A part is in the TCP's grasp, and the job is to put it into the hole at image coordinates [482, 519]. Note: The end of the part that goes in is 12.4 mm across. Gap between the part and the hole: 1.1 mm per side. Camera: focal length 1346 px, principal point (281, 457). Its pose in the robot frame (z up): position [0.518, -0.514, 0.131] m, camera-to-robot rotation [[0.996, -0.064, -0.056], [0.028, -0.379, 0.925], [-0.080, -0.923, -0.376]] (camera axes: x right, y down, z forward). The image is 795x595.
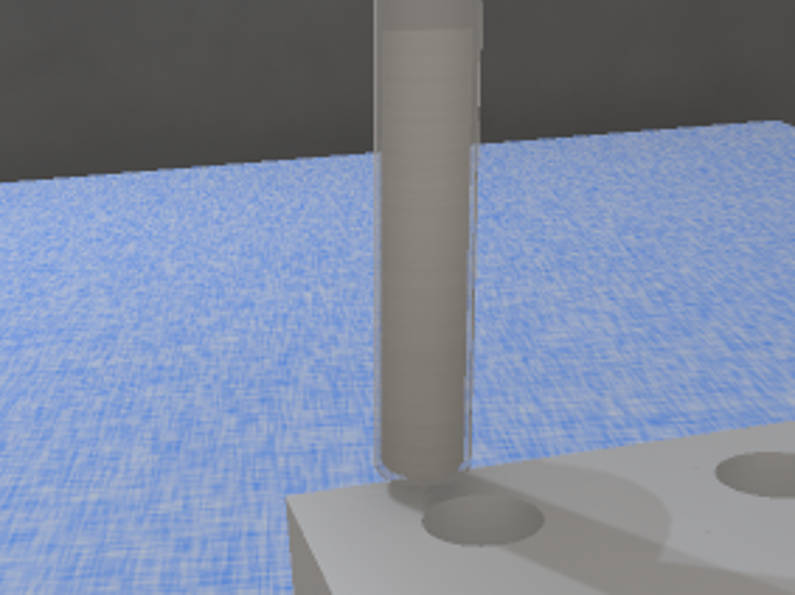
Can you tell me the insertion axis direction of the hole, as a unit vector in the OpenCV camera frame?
[0.08, 0.92, 0.38]

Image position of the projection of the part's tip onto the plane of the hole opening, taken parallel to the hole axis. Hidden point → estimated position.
(422, 482)

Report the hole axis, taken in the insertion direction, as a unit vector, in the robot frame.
[0.00, 0.00, -1.00]

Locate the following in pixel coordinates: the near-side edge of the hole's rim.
(485, 546)

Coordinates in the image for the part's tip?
(422, 471)

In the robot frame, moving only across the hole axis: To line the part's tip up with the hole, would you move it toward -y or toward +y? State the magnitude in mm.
-y, 12.3 mm

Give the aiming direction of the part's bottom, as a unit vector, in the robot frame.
[-0.06, -0.06, -1.00]

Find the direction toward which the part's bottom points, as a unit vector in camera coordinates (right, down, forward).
[0.02, 0.95, 0.32]

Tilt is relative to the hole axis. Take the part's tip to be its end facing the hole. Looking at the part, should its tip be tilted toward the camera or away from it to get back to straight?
away

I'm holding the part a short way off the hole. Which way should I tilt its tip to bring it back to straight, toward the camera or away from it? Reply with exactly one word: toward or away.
away

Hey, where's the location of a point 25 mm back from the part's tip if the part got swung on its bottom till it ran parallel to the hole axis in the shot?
(413, 282)

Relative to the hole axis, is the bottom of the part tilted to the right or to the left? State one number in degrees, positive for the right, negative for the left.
-3

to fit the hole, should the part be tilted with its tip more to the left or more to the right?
right

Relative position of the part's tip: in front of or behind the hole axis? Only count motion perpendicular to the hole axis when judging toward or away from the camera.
Behind

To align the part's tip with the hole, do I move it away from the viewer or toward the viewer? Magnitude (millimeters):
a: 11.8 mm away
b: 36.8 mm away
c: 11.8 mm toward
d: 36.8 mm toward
c

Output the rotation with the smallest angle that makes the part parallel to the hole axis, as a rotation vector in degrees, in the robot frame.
[3, -3, 0]

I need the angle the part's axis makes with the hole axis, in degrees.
5 deg
